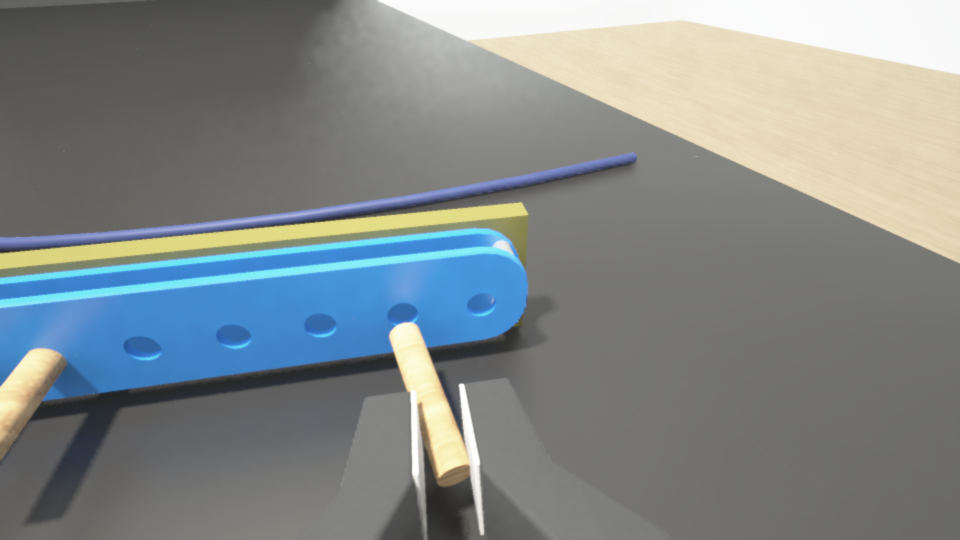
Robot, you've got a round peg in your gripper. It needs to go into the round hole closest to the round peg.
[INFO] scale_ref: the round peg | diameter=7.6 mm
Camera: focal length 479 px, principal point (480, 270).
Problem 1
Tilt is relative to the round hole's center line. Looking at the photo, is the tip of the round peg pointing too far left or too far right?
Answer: It's pointing too far left.
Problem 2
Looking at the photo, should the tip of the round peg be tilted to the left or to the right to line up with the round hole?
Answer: To the right.
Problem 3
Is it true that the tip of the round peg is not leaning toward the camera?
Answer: No
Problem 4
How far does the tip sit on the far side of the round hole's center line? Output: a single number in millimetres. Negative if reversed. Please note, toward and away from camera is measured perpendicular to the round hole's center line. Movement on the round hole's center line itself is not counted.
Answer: 2
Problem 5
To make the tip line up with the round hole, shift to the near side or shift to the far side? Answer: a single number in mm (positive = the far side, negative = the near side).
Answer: -2
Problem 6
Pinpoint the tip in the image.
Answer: (404, 333)
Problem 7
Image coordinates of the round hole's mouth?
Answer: (402, 314)
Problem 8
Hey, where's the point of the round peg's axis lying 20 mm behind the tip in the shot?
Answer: (427, 398)
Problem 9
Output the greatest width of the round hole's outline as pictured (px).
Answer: 31
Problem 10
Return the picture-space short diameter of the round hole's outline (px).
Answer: 23
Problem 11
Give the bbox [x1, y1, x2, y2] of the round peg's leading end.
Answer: [389, 322, 419, 344]
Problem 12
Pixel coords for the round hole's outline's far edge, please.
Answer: (403, 326)
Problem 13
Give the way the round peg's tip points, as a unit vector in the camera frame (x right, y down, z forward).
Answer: [-0.37, -0.64, 0.68]
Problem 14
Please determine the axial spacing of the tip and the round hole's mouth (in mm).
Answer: 5
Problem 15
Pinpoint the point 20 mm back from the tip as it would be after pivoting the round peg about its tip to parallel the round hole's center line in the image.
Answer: (409, 395)
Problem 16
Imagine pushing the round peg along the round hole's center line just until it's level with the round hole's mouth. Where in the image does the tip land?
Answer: (403, 320)
